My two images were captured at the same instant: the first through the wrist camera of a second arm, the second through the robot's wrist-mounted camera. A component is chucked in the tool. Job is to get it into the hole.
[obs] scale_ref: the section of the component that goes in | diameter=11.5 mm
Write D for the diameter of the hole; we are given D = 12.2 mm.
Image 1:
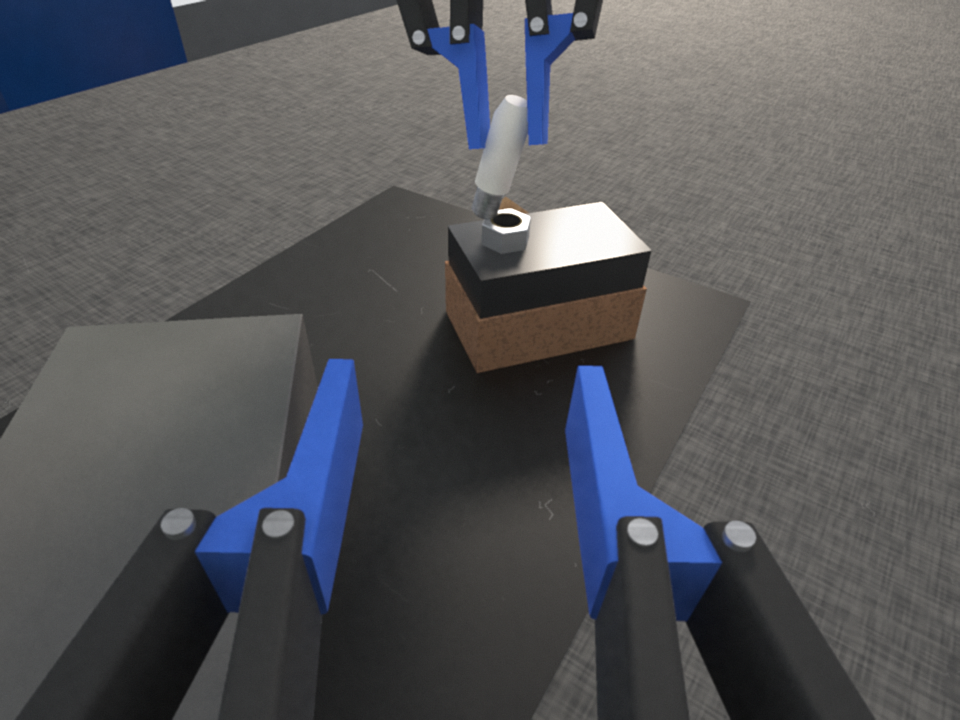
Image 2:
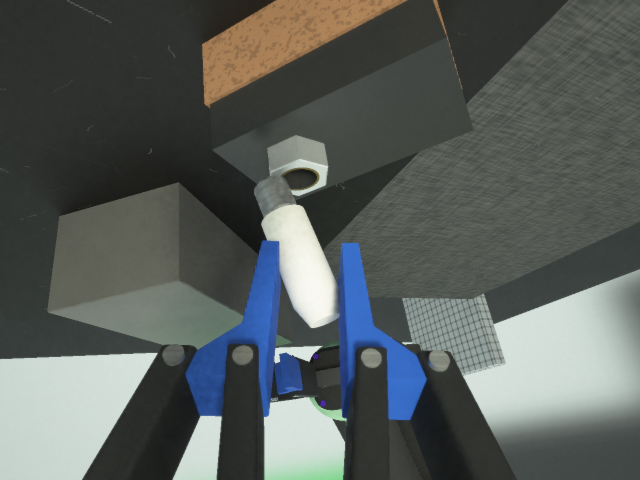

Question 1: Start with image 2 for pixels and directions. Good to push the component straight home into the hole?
No. Tilt the component's back end 14 degrees left, pivoting on its tip. Shift the component 10.3 mm right and 1.7 mm farther from the camera. Then push it straight in.
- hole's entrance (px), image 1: [506, 220]
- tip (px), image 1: [483, 214]
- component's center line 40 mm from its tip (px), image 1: [510, 125]
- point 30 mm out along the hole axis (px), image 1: [510, 152]
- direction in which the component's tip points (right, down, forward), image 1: [-0.25, 0.69, 0.68]
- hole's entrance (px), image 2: [299, 179]
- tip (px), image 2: [268, 183]
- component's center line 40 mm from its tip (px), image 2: [313, 290]
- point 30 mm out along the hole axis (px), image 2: [311, 260]
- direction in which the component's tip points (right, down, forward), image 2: [-0.37, -0.85, 0.38]
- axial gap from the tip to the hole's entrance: 1.1 mm
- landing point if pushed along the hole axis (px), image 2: [268, 180]
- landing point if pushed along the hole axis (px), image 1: [483, 216]
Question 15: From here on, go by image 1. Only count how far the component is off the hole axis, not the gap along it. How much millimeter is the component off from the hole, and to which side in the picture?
10.0 mm to the left
